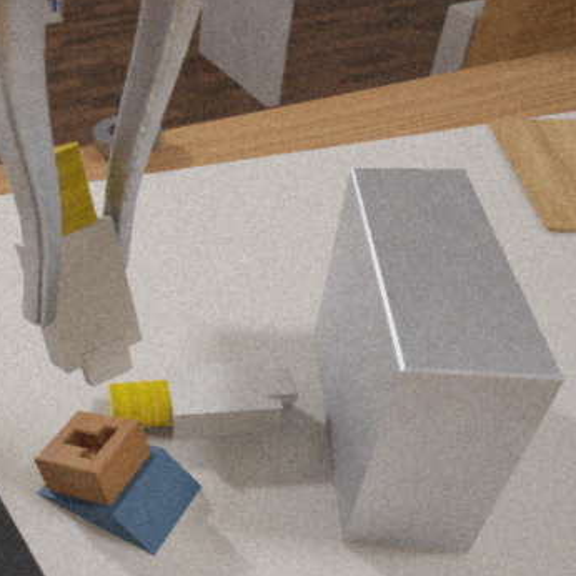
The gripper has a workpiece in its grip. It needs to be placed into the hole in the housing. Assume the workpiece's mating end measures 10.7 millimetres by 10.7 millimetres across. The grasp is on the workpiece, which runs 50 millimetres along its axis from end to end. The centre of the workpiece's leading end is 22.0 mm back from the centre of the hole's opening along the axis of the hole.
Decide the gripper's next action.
Tilt the workpiece's back end 4.7° to the left and 7.0° nearer to the camera, pivoting on its tip. Roll it 25.8° anticlockwise, as seen from its back end. Shift the workpiece 9 mm to the left and 9 mm further from the camera. Then push it straight in.
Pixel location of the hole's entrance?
(86, 439)
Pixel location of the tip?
(102, 372)
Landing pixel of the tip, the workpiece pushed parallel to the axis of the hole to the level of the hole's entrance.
(129, 445)
